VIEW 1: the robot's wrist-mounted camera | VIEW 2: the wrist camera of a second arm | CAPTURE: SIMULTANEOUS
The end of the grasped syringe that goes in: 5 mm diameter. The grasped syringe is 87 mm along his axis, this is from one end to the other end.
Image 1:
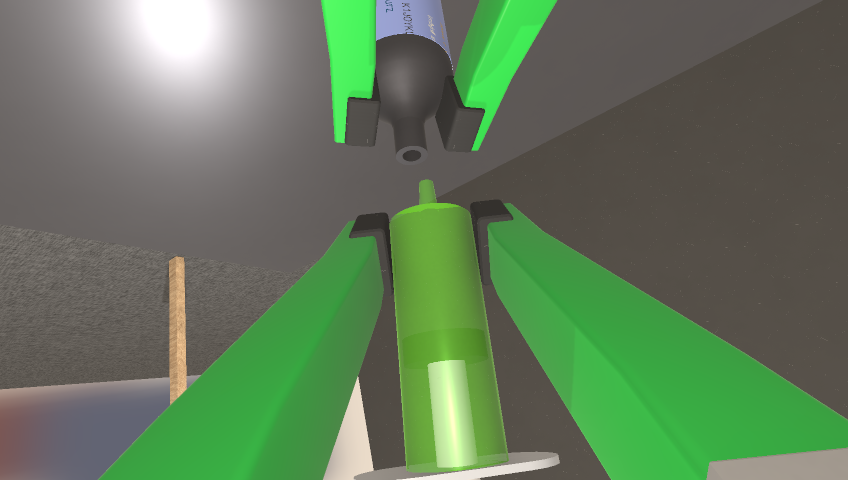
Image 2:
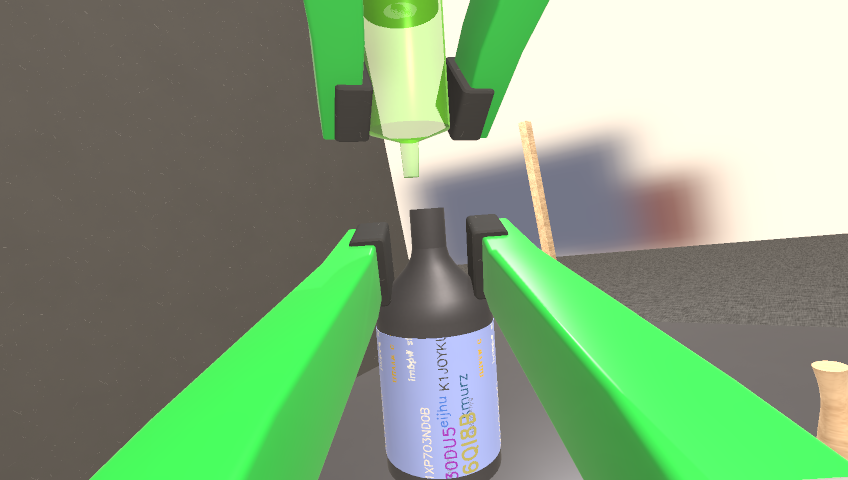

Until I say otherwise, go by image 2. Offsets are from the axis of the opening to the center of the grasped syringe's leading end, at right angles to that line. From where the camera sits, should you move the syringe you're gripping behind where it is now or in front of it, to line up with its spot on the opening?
In front
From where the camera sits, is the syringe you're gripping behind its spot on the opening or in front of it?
Behind
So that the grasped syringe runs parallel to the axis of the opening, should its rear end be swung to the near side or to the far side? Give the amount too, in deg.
near side, 1°
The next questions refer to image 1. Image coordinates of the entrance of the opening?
[411, 155]
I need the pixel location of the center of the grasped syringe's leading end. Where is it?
[425, 183]
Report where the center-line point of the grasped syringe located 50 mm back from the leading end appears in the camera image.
[446, 367]
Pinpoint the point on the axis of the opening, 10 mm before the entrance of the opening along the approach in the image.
[415, 185]
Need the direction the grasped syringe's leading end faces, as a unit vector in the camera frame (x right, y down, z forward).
[-0.09, -0.91, 0.39]
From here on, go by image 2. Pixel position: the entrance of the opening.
[426, 208]
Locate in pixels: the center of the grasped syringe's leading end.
[411, 177]
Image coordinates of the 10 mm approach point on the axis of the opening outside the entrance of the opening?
[423, 170]
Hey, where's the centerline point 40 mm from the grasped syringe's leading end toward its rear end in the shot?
[401, 23]
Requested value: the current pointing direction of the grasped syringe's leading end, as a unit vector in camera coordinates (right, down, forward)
[0.07, 1.00, 0.06]
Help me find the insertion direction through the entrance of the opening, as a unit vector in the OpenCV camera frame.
[0.07, 0.99, 0.07]
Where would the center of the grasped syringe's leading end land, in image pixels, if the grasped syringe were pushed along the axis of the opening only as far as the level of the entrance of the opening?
[413, 209]
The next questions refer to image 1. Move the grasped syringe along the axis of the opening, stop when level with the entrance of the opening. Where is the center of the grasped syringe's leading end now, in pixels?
[422, 158]
